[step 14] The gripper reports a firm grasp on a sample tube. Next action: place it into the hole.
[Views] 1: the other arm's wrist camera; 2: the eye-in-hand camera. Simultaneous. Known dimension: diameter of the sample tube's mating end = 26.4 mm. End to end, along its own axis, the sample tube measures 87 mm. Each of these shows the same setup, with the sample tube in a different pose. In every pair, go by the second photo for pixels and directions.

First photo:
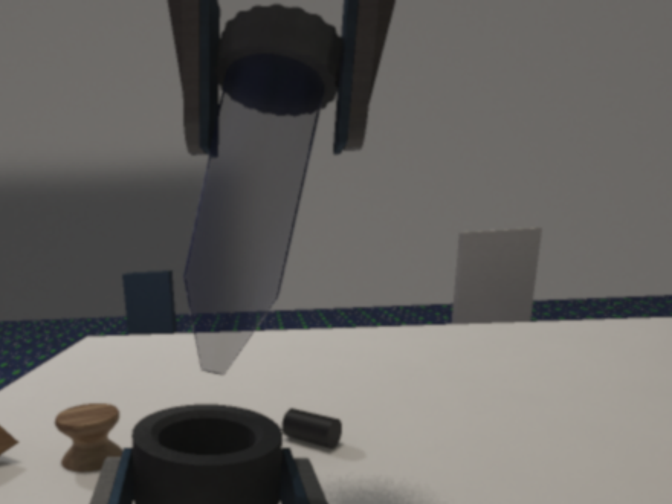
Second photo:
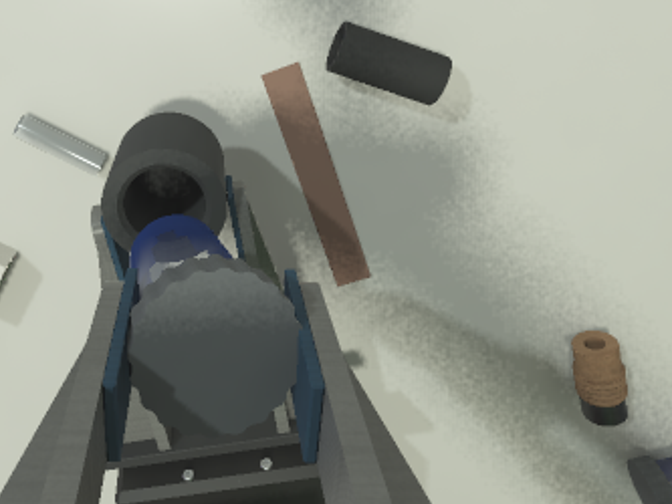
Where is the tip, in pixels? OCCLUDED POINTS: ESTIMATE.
x=167, y=240
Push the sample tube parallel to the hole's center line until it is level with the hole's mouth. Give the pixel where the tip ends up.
x=170, y=214
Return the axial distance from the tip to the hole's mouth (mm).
18

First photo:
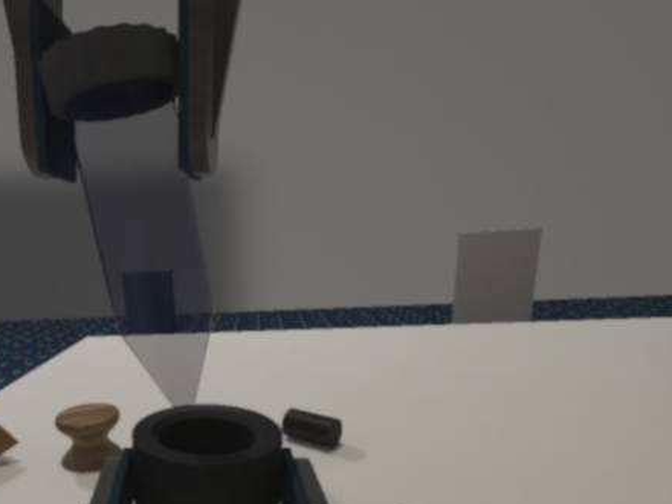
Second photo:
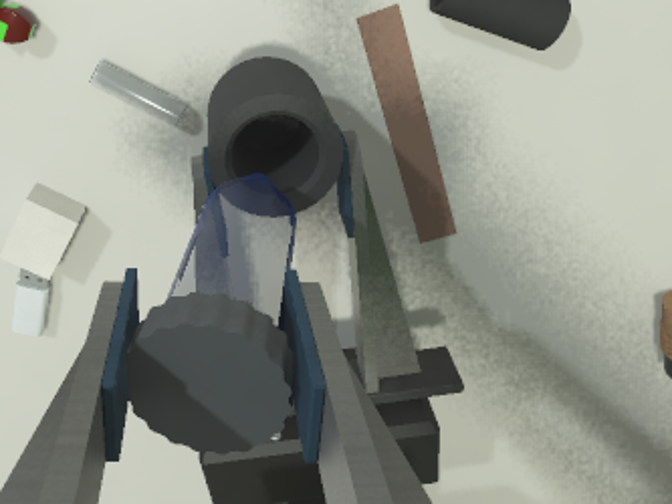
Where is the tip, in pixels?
x=258, y=182
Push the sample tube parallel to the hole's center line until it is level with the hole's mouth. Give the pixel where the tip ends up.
x=256, y=169
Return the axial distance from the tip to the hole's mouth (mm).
9

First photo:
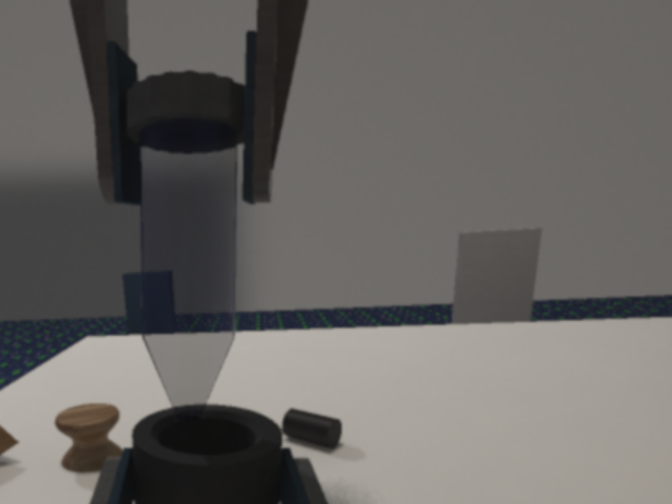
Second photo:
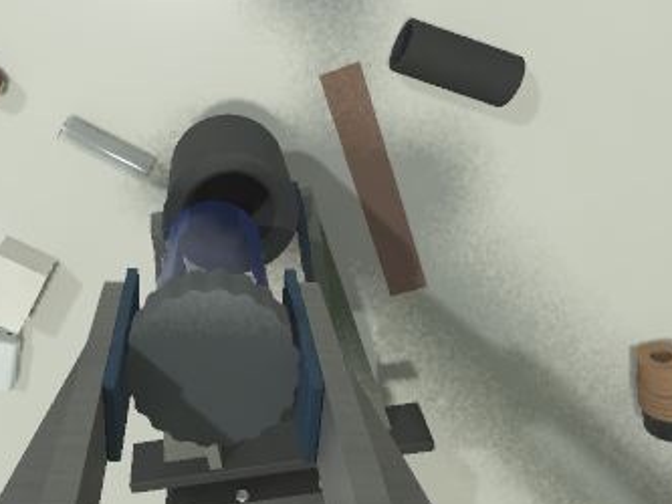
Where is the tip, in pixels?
x=214, y=218
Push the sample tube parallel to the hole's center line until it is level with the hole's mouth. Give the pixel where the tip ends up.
x=214, y=214
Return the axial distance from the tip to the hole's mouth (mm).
3

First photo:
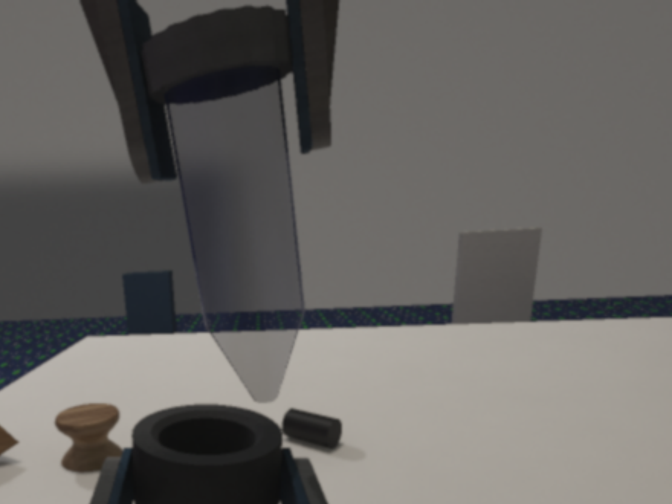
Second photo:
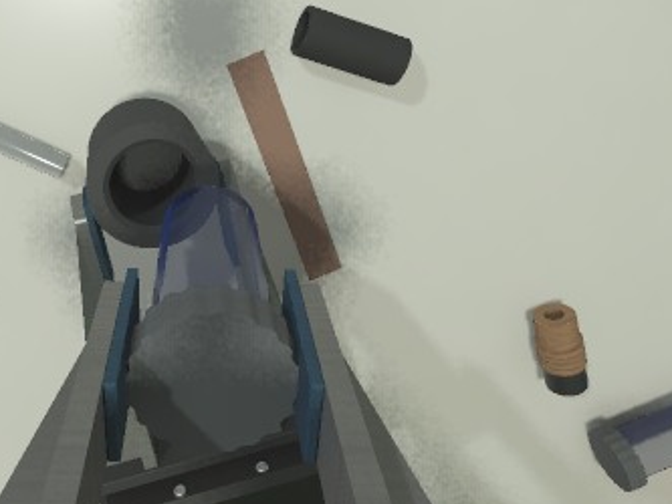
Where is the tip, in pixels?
x=209, y=194
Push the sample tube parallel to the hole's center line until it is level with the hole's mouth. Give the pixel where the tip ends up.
x=203, y=183
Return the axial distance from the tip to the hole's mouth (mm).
11

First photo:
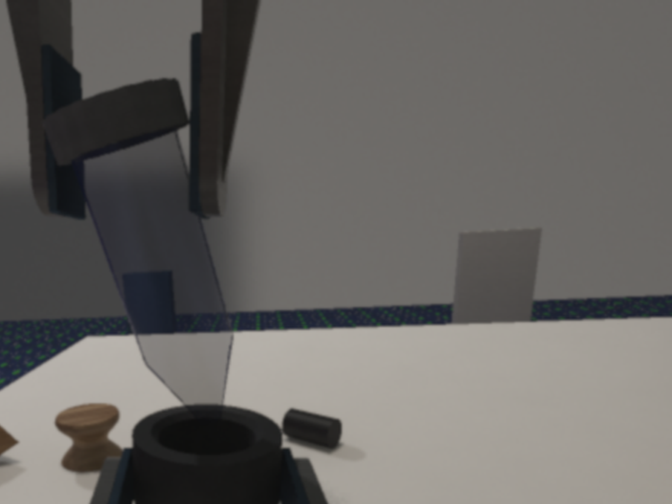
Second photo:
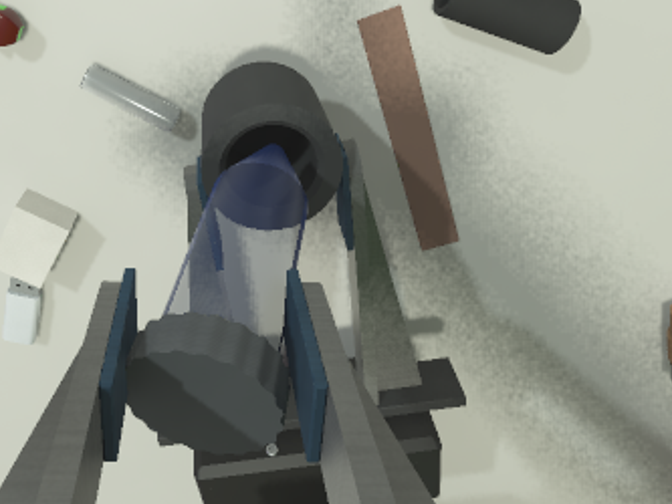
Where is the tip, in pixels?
x=273, y=153
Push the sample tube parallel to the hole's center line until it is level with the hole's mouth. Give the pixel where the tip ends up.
x=273, y=151
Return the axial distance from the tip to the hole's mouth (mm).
1
